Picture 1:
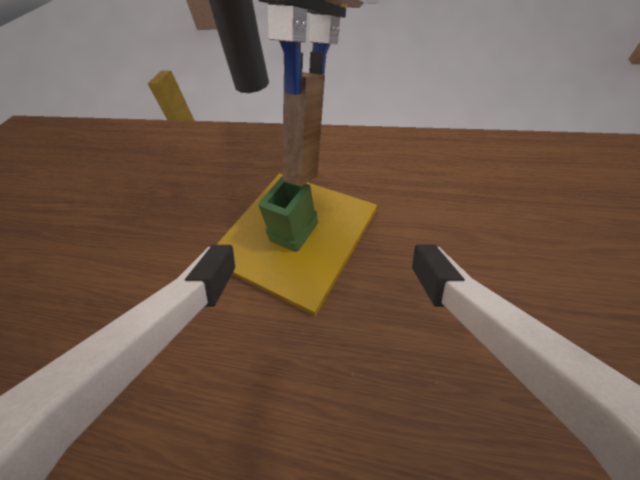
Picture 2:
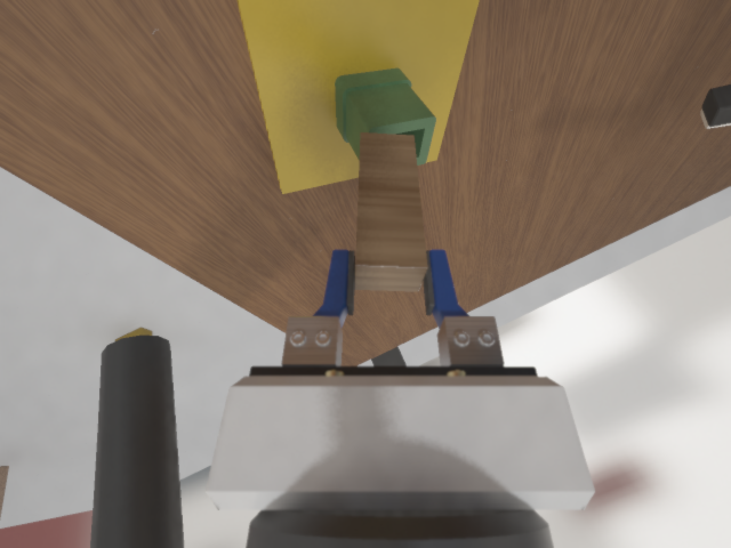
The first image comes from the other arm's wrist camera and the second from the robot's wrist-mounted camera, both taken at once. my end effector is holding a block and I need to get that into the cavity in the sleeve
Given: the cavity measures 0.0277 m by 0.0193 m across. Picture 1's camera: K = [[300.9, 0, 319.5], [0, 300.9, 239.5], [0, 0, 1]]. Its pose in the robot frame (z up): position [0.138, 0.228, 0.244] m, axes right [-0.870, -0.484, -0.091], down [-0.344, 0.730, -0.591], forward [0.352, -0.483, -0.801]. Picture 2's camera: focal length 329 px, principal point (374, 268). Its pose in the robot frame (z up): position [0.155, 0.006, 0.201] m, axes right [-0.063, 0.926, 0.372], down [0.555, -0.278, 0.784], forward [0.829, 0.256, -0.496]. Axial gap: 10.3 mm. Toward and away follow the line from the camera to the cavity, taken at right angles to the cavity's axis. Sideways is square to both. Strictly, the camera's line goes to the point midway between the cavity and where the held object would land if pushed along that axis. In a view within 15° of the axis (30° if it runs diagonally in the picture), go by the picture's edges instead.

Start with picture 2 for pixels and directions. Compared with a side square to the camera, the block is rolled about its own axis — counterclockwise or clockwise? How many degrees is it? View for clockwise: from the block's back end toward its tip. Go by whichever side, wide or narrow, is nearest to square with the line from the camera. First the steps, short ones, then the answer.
Across its tip, its midline runs from (359, 147) to (411, 150)
Square to the camera, that would run from (359, 150) to (411, 148)
So it's rolled about 7° clockwise
Answer: clockwise, 7°

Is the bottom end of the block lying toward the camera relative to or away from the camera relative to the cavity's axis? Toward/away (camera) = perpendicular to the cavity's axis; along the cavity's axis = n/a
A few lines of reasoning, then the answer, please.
Picture 2: tip at (385, 149), cavity at (400, 147)
Picture 1: tip at (300, 178), cavity at (284, 194)
Let g be the gap along the axis, d the offset away from picture 2's camera, and s the offset to the right in picture 2
s ≈ -7.0 mm
In picture 2 it looks -4.0 mm out along the axis: 0.71 g + 0.71 d + 0.02 s = -4.0
In picture 1 it looks 16.8 mm across the axis (right is positive): -0.98 d - 0.17 s = 16.8
Solving: g = 10.5 mm, d = -15.9 mm
Answer: toward

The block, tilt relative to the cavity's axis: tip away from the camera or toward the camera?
away

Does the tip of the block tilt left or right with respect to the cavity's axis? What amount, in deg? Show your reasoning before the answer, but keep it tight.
Tip at (385, 149)
50 mm back along its center line: (387, 223)
If it were straight, that would be at (429, 217)
The difference has a component of 36.9 px left
At about 2.28 px/mm, that's 36.9 / 2.28 = 16.2 mm
Its back end leans asin(16.2 / 50) = 19° that way, so its tip points right
Answer: right, 19°
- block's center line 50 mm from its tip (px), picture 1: (303, 117)
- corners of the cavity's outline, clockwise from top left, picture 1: (284, 181), (302, 187), (285, 208), (266, 202)
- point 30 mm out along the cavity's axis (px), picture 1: (277, 167)
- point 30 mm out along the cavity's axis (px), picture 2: (423, 182)
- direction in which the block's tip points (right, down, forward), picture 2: [0.00, -0.84, 0.54]
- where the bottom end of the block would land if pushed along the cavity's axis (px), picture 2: (378, 137)
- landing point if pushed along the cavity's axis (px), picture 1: (302, 187)
